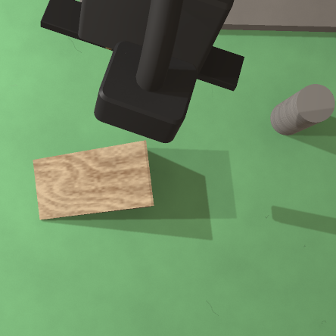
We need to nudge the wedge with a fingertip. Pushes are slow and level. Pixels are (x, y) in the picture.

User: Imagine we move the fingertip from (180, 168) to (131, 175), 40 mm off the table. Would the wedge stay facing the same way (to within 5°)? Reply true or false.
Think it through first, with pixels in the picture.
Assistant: In the picture, it goes mostly left.
The center of mass is at (107, 180).
The push's line passes through the center of mass.
Pushing left, through the center of mass, slides it with almost no turn.
Answer: true
